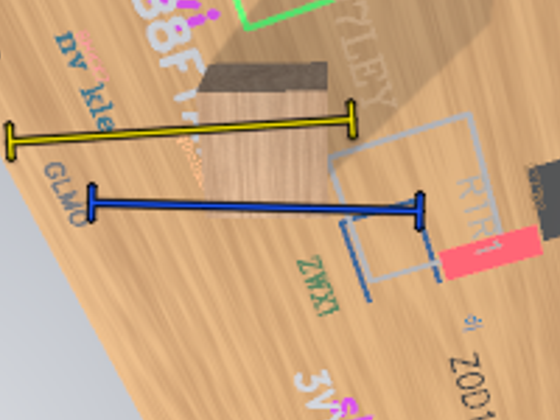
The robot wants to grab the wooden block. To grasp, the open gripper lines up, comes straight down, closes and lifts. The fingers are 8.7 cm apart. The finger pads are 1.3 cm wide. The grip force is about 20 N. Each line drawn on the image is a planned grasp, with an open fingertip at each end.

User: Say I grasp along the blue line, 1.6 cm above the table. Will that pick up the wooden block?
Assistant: Yes.
